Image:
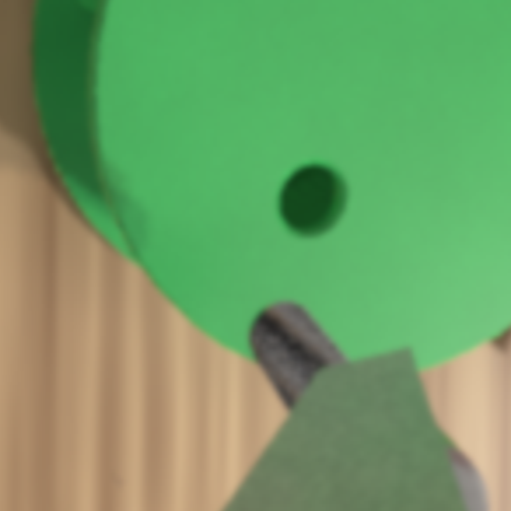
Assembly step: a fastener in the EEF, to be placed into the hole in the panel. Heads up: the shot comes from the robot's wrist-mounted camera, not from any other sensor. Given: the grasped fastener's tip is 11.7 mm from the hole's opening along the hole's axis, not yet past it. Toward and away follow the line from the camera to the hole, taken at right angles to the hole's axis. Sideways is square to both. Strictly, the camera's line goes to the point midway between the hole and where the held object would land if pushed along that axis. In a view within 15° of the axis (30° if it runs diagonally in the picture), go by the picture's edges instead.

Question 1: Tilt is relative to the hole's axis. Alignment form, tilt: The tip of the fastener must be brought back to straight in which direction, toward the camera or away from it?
The tip must be brought back 11° toward the camera.

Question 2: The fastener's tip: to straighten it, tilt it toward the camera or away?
Toward, by 11°.
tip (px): [280, 333]
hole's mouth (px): [312, 199]
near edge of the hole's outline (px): [287, 180]
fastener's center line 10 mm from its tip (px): [302, 363]
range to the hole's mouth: 16.0 cm
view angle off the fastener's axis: 23°
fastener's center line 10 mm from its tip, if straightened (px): [318, 366]
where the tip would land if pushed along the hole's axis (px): [242, 300]
